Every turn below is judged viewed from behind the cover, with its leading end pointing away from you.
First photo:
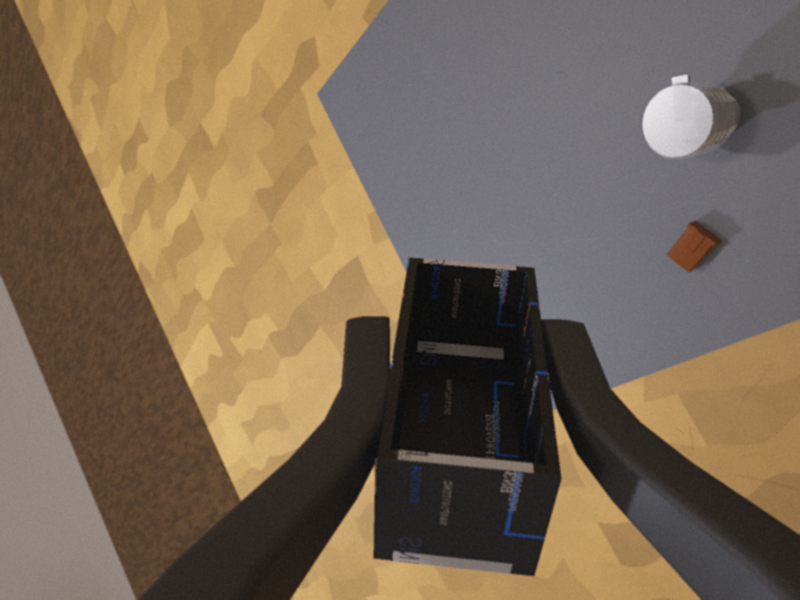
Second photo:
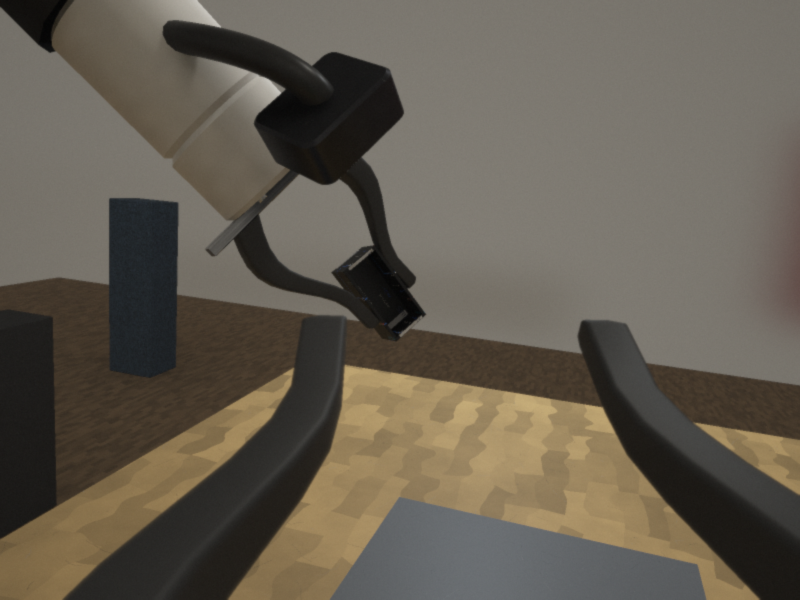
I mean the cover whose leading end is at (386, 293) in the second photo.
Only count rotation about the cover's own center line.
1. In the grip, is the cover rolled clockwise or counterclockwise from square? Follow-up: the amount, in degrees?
Counterclockwise, 7°
